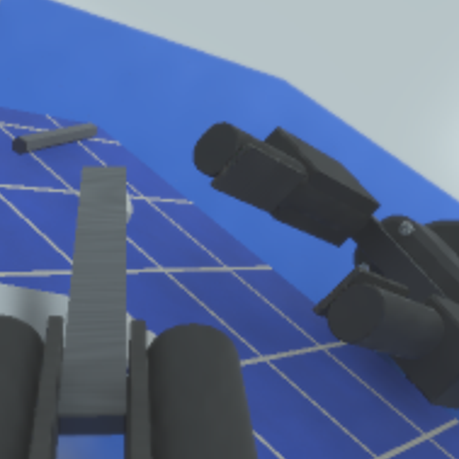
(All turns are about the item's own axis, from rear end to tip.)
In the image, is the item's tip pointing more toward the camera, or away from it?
away
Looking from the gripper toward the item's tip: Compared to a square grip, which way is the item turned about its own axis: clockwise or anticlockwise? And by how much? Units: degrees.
4° anticlockwise
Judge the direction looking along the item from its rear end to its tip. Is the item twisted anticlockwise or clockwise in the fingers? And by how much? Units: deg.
4° anticlockwise
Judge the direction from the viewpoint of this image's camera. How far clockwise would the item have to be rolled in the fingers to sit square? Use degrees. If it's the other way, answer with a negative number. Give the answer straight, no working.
4
